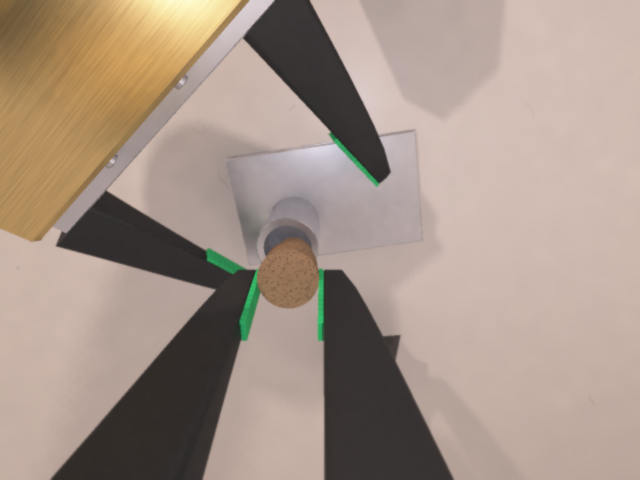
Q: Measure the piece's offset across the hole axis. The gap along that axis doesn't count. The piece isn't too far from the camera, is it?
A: Yes, it is.

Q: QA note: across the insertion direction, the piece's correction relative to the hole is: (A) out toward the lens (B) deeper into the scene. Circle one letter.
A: A

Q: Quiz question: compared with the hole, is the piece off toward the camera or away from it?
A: Away from it

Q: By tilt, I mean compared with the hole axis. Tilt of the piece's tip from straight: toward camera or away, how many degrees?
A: Away, 7°

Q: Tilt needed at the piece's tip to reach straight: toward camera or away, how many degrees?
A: Toward, 7°

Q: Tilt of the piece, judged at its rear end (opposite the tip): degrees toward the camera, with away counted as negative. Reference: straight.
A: 7°

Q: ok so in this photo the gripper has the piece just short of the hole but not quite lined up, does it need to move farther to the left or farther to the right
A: farther to the left

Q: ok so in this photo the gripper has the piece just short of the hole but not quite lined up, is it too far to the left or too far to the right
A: too far to the right
